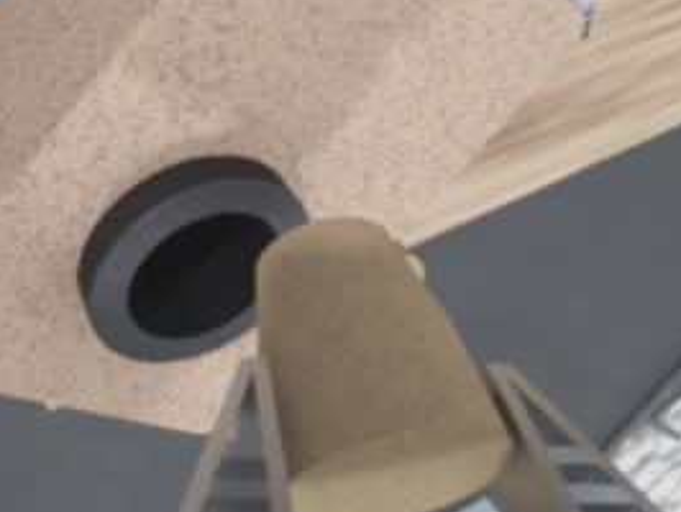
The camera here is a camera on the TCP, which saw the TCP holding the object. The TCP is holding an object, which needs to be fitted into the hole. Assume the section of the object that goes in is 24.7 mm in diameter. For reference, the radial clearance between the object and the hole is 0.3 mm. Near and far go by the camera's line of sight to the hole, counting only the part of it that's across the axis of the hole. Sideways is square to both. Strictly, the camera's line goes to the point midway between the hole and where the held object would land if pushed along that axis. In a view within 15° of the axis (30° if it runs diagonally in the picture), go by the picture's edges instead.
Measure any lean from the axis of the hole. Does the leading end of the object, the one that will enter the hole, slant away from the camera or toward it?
toward
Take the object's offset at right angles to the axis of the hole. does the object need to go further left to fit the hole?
yes
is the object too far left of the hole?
no
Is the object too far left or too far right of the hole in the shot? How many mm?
Right, 15.5 mm
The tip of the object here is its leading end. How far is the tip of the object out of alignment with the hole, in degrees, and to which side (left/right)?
16 degrees, right
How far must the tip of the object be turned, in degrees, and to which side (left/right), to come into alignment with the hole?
16 degrees, left
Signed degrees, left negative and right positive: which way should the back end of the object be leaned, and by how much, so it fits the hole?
+16°
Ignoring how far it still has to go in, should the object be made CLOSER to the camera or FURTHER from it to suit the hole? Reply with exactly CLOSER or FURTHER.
FURTHER
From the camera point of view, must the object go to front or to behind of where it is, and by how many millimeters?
To behind, 4.7 mm
